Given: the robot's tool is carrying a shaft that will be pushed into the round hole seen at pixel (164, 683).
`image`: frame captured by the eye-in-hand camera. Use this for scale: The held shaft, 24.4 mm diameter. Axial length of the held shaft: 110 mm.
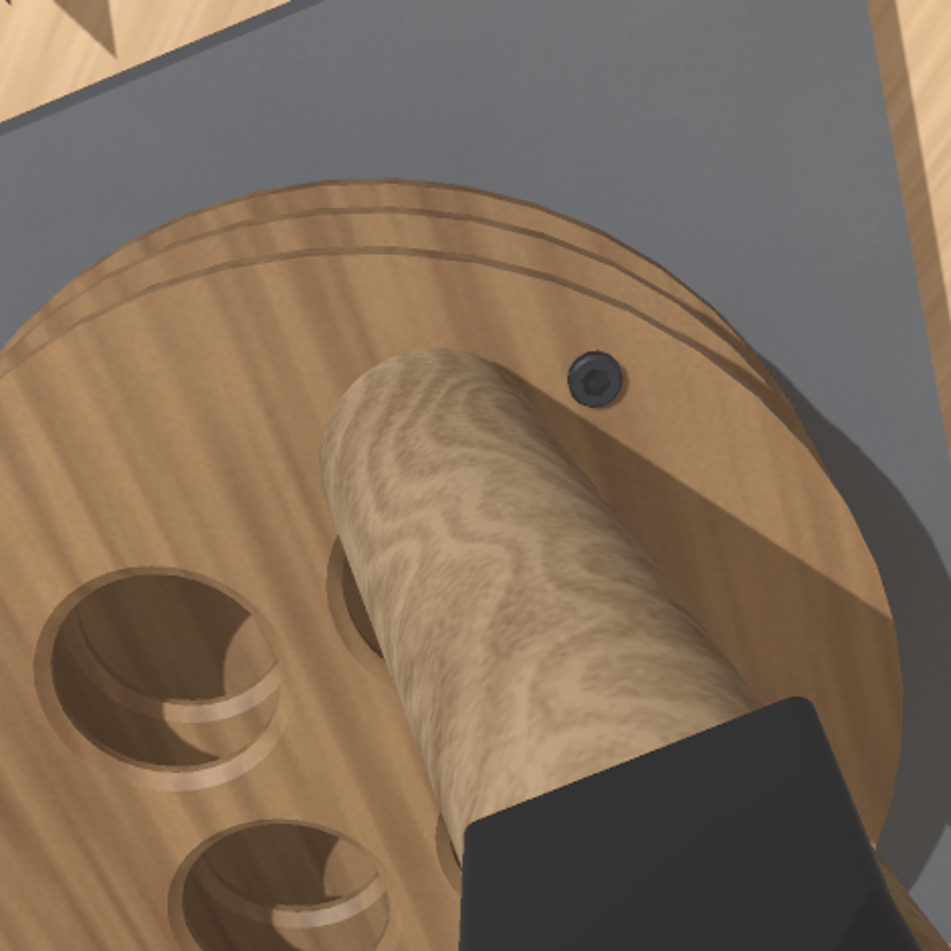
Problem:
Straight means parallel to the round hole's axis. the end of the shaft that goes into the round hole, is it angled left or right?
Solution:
left
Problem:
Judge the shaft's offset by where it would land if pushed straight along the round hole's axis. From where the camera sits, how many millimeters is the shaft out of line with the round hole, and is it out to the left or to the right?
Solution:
25.8 mm, to the right
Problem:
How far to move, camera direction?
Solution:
36.8 mm away from the camera.
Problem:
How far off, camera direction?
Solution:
36.8 mm too close to the camera.
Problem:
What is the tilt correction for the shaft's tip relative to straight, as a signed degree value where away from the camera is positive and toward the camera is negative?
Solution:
-4°
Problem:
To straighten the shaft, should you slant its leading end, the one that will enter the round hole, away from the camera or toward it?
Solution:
toward
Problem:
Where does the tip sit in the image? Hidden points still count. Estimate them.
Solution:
(426, 452)
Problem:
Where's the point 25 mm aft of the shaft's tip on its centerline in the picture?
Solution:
(476, 543)
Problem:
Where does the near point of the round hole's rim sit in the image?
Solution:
(175, 581)
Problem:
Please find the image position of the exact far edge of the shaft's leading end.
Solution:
(410, 537)
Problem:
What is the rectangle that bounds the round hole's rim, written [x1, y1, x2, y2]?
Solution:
[48, 580, 279, 779]
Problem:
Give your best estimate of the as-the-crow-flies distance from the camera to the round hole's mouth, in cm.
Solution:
19.3 cm
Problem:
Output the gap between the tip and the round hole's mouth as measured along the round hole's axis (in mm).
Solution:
3.0 mm
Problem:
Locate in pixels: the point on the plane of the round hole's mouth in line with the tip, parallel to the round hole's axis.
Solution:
(426, 442)
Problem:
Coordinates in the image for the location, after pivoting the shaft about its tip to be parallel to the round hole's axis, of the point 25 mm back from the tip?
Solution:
(426, 552)
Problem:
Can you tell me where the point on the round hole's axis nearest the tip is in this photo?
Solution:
(160, 696)
